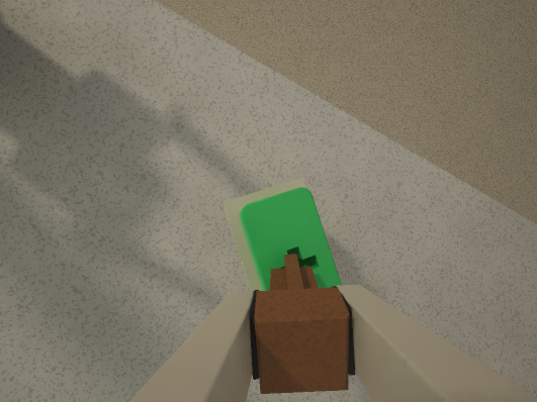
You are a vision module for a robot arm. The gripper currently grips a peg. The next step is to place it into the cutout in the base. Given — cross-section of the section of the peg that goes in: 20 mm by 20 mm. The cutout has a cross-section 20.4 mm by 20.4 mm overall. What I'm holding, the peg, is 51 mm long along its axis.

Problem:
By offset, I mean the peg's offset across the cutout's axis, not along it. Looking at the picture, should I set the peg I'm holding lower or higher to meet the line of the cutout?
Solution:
higher
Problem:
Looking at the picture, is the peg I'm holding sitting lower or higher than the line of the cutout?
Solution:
lower
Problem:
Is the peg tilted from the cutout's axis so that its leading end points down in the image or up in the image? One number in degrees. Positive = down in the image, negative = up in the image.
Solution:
-18
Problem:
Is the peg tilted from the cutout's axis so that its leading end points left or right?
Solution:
right
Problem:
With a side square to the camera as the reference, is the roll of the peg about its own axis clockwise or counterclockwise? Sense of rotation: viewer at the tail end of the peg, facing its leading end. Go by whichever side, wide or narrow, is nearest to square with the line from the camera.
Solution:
clockwise
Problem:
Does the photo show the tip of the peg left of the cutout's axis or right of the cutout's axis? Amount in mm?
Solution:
left, 4.8 mm
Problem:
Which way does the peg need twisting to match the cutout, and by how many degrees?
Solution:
Counterclockwise, 14°
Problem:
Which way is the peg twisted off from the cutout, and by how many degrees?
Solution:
Clockwise, 14°
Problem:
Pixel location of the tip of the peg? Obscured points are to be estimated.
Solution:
(291, 273)
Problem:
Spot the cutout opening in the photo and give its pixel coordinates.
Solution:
(298, 267)
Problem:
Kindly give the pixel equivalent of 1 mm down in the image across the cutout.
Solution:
2.0
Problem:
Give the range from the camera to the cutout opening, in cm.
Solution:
14.1 cm
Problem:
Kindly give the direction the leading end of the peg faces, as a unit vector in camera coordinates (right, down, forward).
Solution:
[0.00, -0.24, 0.97]
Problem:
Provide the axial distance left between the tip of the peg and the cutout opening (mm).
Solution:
3.7 mm
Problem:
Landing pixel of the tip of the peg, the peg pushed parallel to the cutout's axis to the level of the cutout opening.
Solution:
(289, 271)
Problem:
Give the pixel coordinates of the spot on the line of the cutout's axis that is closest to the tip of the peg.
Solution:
(300, 269)
